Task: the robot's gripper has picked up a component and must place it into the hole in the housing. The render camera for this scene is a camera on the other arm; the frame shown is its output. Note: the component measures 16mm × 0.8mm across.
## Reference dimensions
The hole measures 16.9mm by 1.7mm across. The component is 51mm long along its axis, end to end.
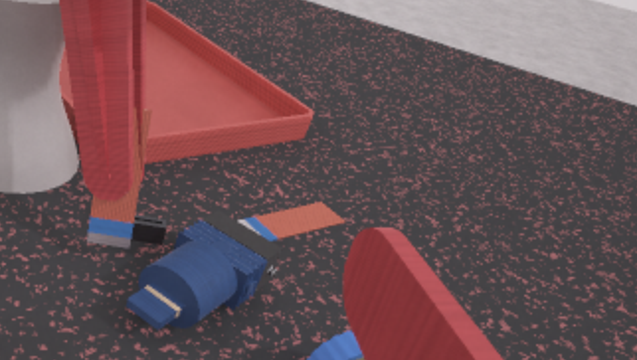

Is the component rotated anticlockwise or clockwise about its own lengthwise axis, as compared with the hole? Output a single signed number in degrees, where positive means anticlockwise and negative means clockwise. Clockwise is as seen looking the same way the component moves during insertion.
-4
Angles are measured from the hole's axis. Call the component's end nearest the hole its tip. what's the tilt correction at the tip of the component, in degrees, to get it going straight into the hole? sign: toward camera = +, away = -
-14°
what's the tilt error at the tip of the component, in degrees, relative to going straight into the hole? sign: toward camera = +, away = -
+14°
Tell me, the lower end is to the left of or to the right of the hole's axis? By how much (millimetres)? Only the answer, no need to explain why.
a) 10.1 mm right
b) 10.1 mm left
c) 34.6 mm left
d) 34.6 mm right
b
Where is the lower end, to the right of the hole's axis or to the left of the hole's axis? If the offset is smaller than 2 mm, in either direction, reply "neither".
Left
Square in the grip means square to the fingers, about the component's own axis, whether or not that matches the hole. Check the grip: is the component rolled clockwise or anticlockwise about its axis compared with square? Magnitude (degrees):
Anticlockwise, 23 deg
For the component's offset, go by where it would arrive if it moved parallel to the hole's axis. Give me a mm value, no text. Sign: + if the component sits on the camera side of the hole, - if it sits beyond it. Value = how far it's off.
22.0
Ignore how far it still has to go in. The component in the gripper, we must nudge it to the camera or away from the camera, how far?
Away from the camera, 22.0 mm.
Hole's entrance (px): (141, 219)
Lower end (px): (108, 244)
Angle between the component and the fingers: 11 deg
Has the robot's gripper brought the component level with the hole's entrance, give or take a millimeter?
Yes
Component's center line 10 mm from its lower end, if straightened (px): (112, 223)
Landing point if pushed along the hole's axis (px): (108, 246)
